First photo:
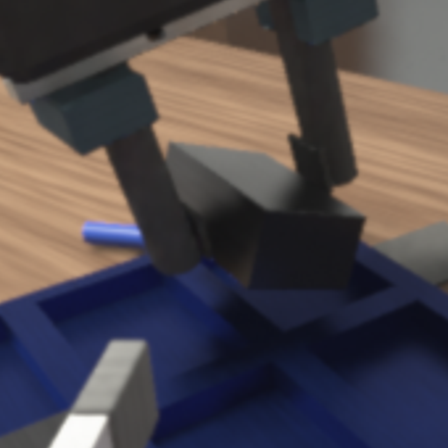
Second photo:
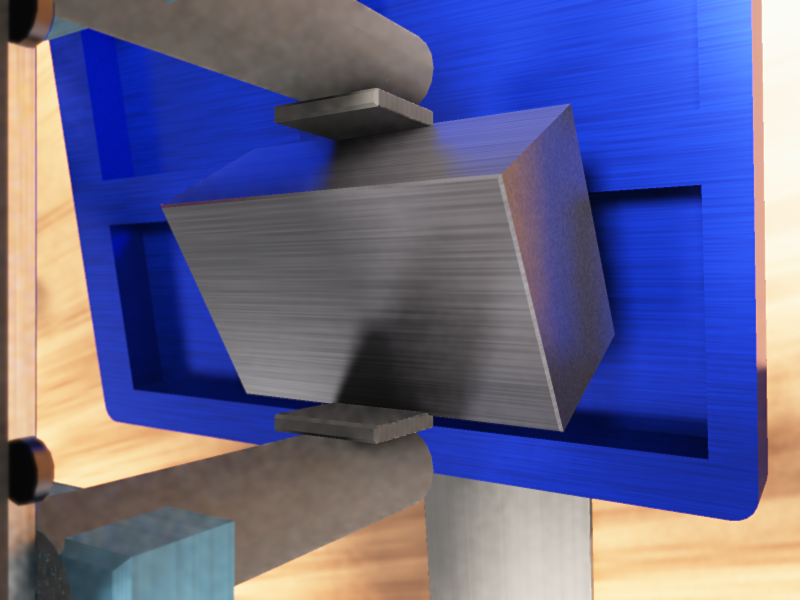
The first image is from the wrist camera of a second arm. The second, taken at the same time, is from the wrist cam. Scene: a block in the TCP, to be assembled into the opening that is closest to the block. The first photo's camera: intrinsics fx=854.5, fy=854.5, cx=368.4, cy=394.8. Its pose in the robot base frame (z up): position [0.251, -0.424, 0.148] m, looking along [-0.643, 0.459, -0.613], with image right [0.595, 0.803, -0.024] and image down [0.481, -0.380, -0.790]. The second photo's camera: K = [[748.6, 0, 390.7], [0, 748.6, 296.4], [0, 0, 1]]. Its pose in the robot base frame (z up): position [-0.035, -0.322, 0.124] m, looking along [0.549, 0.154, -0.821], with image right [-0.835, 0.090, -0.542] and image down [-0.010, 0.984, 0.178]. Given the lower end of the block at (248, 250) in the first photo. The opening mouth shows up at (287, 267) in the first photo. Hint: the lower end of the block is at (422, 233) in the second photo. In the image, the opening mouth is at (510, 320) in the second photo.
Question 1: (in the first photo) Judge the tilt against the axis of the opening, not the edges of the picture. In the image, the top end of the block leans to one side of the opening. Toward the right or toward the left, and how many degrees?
Toward the right, 19°
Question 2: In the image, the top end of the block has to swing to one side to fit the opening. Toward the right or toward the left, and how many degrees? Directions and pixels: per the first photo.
Toward the left, 19°
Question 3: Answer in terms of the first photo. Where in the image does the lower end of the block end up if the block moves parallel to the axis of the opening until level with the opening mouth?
(253, 293)
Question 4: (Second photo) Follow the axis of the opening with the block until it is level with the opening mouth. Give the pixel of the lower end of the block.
(466, 224)
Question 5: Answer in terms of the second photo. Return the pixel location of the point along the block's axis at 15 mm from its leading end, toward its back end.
(376, 278)
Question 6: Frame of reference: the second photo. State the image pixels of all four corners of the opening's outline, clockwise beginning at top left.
(351, 208), (701, 184), (708, 459), (371, 418)
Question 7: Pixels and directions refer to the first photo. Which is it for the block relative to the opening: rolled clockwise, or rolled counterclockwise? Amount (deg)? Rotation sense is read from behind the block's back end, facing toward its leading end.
1 degree counterclockwise
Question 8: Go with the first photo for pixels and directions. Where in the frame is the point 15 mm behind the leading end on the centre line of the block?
(259, 206)
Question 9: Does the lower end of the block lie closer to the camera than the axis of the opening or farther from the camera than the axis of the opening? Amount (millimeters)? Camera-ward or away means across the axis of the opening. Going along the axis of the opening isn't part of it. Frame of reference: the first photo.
15.1 mm closer
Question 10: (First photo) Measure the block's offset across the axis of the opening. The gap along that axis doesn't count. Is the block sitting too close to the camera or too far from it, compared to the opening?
Too close
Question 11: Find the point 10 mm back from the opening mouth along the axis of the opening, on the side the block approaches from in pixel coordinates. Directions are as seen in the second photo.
(486, 332)
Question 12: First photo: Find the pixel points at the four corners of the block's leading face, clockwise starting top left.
(155, 213), (249, 219), (346, 289), (247, 290)
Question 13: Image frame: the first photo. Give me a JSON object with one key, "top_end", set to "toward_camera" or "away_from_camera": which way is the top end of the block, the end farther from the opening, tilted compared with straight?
{"top_end": "away_from_camera"}
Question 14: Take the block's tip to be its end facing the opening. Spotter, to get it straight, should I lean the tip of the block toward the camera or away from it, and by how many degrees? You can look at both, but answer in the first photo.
Away from the camera, 9°
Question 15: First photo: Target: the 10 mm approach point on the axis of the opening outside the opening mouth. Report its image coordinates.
(284, 241)
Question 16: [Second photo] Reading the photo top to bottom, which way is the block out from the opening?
Toward the top
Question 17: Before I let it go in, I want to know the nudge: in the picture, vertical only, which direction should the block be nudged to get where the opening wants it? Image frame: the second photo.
Down
